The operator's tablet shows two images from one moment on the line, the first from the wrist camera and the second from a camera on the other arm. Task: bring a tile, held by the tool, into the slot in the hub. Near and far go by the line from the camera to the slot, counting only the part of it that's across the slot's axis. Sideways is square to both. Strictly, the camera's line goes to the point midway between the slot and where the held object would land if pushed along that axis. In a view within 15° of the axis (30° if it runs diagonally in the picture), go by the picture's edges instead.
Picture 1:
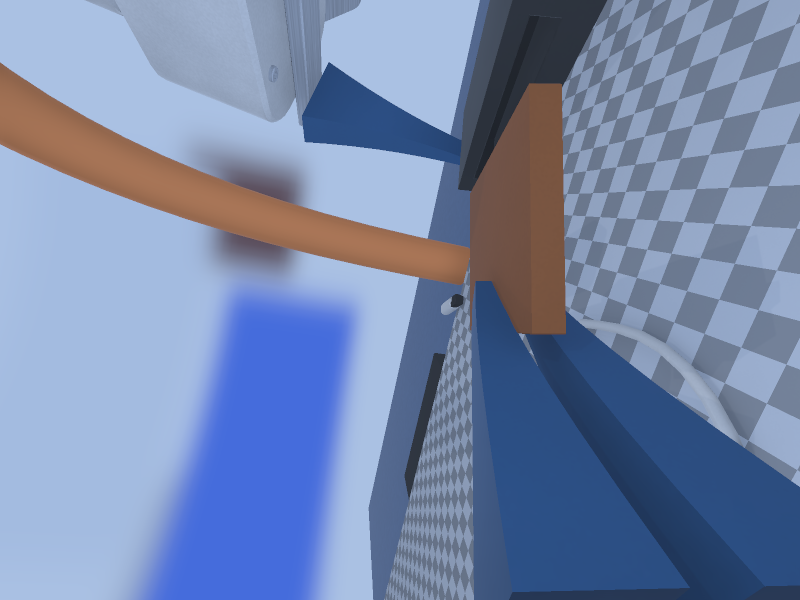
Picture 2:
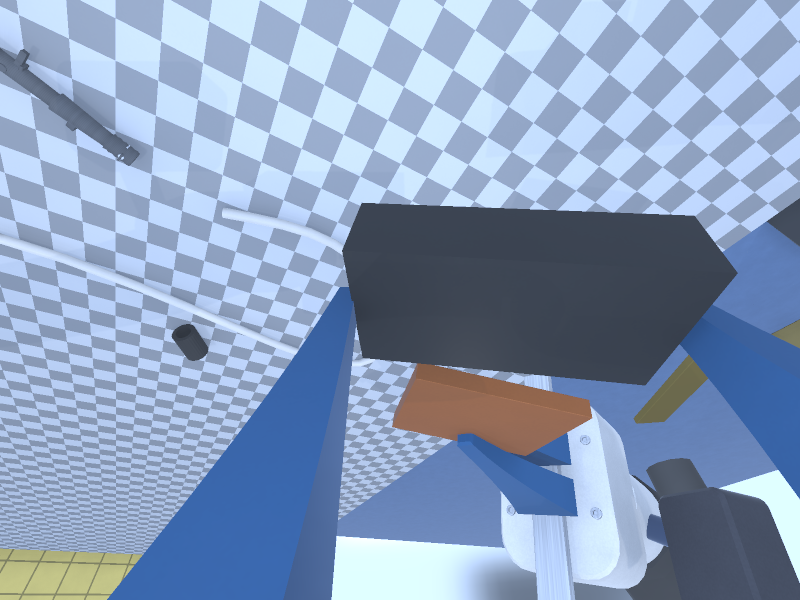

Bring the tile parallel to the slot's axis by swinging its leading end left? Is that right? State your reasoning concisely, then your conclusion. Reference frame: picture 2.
Leading end at (505,389)
30 mm back along its center line: (474,419)
If it were straight, that would be at (492,429)
The difference has a component of 19.7 px left
At about 2.65 px/mm, that's 19.7 / 2.65 = 7.4 mm
Its back end leans asin(7.4 / 30) = 14° that way, so its leading end points right
So: yes

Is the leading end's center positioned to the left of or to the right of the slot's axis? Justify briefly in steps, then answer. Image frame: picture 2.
Leading end at (505,389), slot at (492,347)
Gap along the axis ≈ 18.8 mm
Pushed straight in, it lands at (515,356)
Its miss has a component of 24.2 px right
Scale that way ≈ 3.48 px/mm
Offset = 24.2 / 3.48 = 7.0 mm
So: right

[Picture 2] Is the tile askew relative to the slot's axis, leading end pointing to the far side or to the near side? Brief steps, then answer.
Leading end at (505,389)
30 mm back along its center line: (474,419)
If it were straight, that would be at (492,429)
The difference has a component of 2.8 px to the far side
At about 2.3 px/mm, that's 2.8 / 2.3 = 1.2 mm
Its back end leans asin(1.2 / 30) = 2° that way, so its leading end points to the near side
So: near side

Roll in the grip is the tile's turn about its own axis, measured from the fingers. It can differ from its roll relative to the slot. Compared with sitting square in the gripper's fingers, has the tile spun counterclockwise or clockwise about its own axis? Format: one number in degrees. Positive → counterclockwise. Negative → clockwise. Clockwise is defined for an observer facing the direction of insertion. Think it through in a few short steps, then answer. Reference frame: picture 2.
Across its leading end, its midline runs from (417,369) to (591,408)
Square in the fingers, that would run from (416,370) to (591,407)
So it's rolled about 1° counterclockwise
So: +1

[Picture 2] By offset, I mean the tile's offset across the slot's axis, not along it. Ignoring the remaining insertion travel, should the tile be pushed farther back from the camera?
Yes.

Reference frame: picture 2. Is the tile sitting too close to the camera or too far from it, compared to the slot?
Too close

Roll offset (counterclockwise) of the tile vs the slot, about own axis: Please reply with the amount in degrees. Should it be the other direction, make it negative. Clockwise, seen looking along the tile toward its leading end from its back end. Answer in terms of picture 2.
0
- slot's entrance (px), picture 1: (506,119)
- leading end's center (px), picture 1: (502,154)
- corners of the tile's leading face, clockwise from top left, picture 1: (529,82), (561,83), (487,193), (469,193)
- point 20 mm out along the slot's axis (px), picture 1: (504,173)
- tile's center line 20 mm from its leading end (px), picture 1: (502,224)
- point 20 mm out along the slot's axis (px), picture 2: (484,382)
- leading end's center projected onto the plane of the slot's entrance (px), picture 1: (504,101)

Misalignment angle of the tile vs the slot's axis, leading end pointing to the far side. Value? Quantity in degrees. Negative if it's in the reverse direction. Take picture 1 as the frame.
-14

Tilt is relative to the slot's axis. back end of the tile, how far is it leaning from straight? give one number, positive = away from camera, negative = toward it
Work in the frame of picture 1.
+14°
